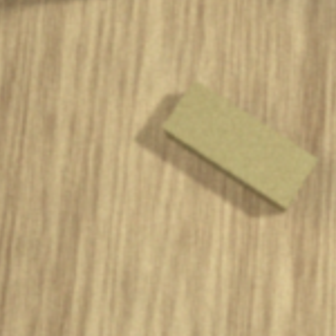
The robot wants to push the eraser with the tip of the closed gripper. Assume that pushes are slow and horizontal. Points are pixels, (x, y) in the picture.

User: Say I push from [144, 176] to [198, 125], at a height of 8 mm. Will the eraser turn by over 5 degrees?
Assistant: Yes
